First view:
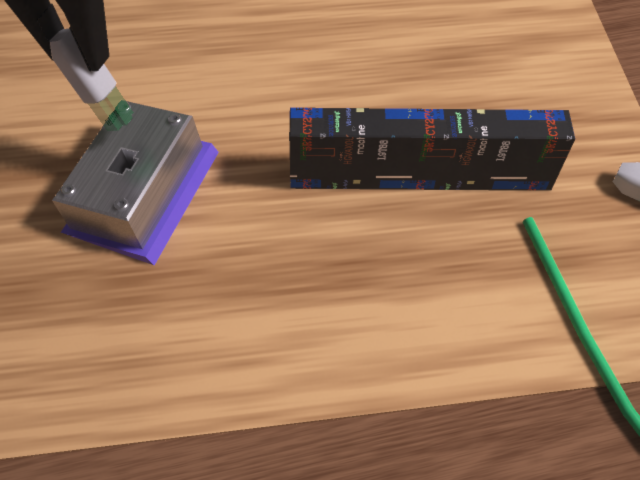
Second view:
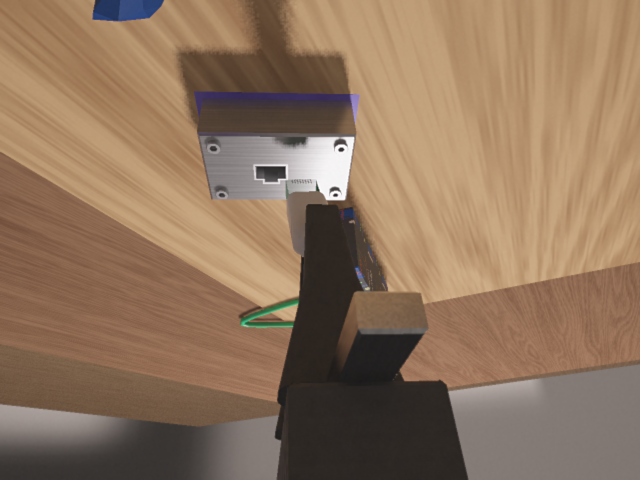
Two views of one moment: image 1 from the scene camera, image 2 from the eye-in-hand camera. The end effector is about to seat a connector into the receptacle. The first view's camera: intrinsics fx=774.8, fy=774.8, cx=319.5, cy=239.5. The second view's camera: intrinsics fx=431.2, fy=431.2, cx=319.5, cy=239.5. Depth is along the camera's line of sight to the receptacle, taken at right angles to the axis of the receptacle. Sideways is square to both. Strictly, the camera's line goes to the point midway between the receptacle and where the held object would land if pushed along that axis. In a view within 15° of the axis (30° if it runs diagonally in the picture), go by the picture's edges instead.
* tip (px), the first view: [120, 122]
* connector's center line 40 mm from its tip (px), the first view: [64, 41]
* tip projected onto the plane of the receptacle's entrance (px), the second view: [299, 166]
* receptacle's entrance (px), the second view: [271, 172]
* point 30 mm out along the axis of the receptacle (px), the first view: [98, 111]
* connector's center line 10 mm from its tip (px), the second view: [304, 198]

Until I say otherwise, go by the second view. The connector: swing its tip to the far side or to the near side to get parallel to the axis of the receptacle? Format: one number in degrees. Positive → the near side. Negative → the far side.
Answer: 20

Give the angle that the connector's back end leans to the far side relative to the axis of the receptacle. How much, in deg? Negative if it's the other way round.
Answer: -20
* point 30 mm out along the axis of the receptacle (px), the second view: [269, 231]

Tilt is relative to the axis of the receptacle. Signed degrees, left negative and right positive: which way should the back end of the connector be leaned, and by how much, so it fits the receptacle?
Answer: -5°

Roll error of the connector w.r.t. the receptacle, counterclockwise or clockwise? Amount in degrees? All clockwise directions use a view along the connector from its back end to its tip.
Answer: clockwise, 2°
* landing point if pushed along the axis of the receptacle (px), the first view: [128, 139]
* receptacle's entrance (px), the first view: [121, 161]
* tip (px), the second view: [300, 186]

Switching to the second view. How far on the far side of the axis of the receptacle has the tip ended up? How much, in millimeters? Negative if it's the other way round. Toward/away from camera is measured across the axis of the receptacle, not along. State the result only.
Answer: -3.2
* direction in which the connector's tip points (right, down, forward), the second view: [-0.16, -0.54, 0.82]
